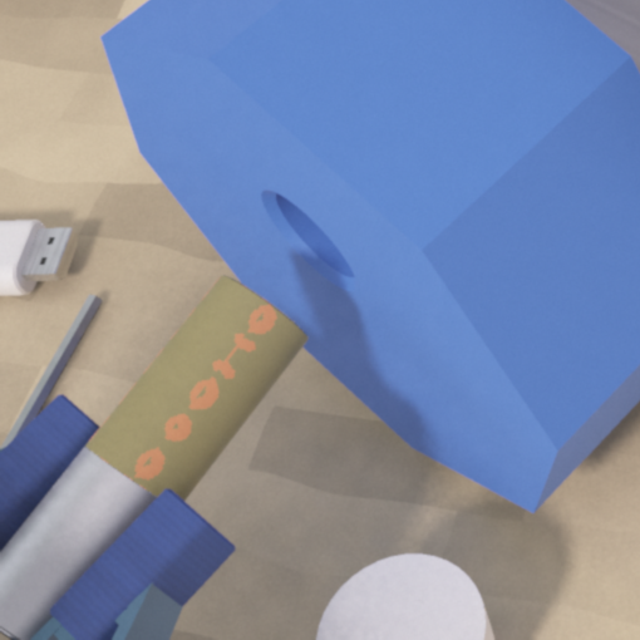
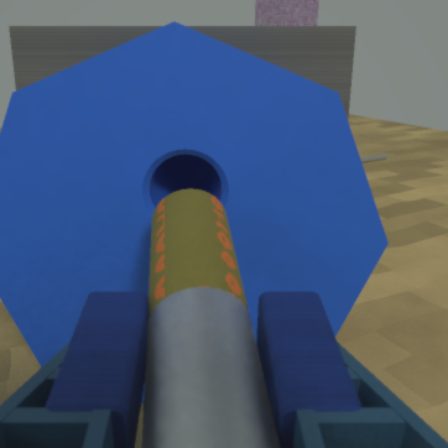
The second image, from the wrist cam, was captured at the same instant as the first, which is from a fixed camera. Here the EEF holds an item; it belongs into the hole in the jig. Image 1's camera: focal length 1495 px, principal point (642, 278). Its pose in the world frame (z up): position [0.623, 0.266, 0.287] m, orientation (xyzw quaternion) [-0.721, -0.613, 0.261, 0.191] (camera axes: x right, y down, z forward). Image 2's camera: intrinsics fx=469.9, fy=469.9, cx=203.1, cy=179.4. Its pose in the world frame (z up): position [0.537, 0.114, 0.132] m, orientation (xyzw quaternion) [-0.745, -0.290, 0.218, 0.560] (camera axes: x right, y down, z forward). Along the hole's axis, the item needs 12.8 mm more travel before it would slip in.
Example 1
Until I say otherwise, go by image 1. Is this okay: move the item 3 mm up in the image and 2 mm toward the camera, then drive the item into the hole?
No. Tilt the item's back end 10° up in the image and 5° toward the camera, pivoting on its tip. Then make that move, and push it straight in.
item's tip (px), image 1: (266, 306)
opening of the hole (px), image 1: (308, 241)
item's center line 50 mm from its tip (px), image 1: (75, 550)
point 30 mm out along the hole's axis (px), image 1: (176, 359)
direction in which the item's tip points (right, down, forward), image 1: [0.55, -0.79, 0.26]
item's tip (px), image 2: (189, 221)
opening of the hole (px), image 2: (185, 191)
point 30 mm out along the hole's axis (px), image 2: (180, 235)
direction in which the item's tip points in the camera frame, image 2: [-0.08, -0.45, 0.89]
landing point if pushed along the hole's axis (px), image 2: (190, 204)
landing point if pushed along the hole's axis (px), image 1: (320, 257)
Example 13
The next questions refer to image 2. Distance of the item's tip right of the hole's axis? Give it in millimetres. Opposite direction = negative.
2
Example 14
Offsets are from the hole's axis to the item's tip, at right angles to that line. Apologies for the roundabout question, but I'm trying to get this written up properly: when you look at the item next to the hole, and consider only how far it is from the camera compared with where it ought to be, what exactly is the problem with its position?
It's too far from the camera
